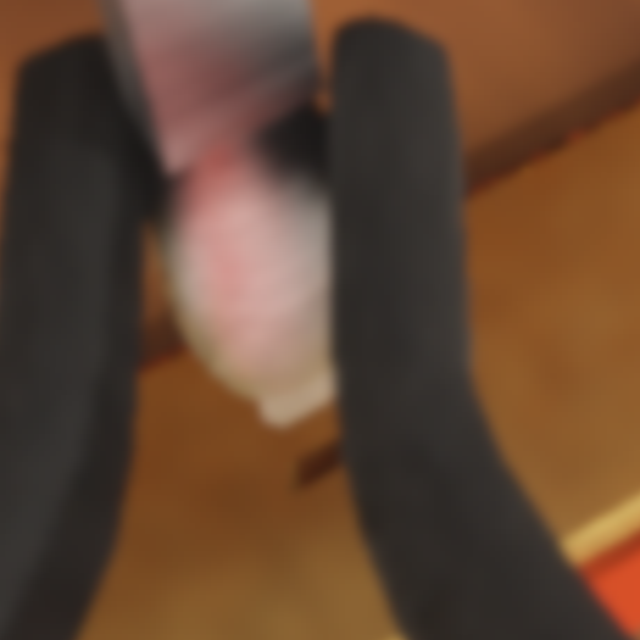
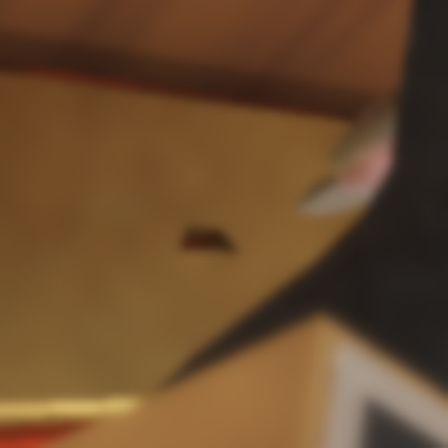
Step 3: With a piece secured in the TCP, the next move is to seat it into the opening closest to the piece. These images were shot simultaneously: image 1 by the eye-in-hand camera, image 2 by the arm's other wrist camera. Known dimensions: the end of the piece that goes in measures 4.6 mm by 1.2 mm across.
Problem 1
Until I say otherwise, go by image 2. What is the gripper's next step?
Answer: Swing the piece's back end 3° toward the bottom of the picture and 3° toward the viewer, pivoting on its tip. Move the piece 1 mm toward the top of the picture and 2 mm away from the viewer. Then guide it straight in.
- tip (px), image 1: (301, 408)
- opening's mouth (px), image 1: (324, 460)
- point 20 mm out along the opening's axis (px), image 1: (279, 272)
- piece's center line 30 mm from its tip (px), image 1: (213, 44)
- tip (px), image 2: (307, 208)
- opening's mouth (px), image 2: (206, 239)
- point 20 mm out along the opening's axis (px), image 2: (432, 122)
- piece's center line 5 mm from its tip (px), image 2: (364, 174)
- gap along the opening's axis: 10 mm
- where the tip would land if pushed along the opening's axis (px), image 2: (200, 263)
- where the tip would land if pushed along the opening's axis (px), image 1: (322, 494)

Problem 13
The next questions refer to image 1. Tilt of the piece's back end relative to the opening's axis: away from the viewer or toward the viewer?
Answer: away

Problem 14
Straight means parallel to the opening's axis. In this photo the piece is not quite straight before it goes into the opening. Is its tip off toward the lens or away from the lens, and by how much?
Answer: Toward the lens, 4°

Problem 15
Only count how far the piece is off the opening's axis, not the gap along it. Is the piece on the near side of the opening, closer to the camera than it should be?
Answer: Yes

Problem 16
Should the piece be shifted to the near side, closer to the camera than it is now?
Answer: No
